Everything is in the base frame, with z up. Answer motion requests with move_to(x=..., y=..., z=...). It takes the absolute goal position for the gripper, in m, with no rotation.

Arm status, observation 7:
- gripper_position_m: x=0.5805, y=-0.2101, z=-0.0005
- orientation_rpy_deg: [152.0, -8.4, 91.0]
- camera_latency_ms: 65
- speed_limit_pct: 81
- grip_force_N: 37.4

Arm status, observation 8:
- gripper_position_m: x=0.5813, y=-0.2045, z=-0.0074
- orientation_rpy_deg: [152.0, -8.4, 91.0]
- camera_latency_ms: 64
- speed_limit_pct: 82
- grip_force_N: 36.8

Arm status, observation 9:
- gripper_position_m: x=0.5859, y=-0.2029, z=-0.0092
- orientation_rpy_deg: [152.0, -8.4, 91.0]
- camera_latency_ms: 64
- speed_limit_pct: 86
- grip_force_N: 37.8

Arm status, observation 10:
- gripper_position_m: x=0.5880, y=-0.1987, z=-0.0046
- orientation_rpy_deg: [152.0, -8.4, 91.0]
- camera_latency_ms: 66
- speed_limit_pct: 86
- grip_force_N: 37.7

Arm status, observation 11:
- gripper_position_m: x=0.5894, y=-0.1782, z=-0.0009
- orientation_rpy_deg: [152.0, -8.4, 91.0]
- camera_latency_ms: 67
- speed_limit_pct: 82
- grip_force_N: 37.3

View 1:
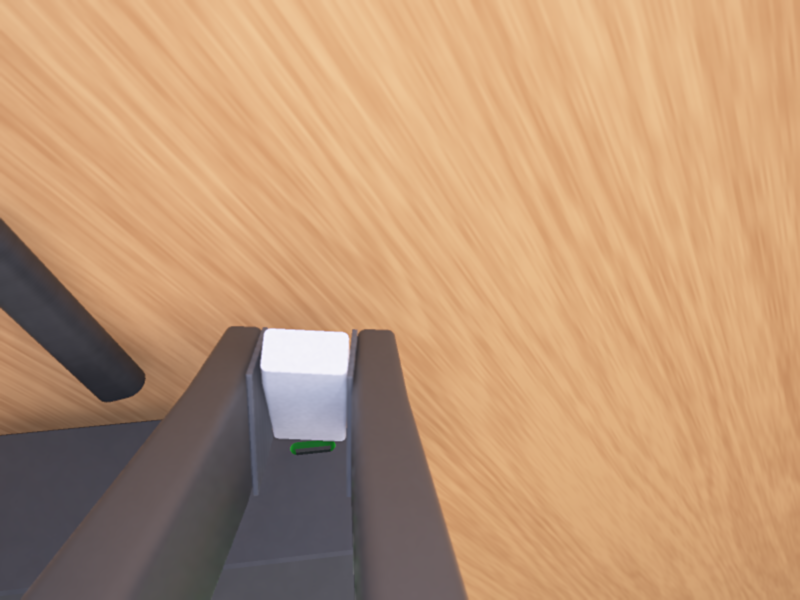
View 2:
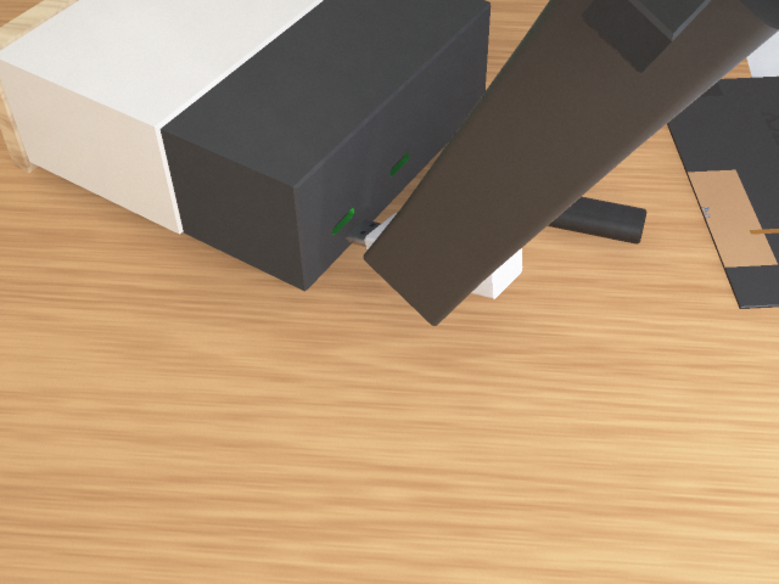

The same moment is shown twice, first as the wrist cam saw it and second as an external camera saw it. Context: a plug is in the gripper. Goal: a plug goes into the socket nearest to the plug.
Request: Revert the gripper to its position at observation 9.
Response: move_to(x=0.5859, y=-0.2029, z=-0.0092)
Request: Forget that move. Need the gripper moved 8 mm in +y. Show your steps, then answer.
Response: Now at x=0.5894, y=-0.1782, z=-0.0009
Move by x=0.0000, y=0.0080, z=0.0000
x: 0.5894 + 0.0000 = 0.5894
y: -0.1782 + 0.0080 = -0.1702
z: -0.0009 + 0.0000 = -0.0009
So: move_to(x=0.5894, y=-0.1702, z=-0.0009)
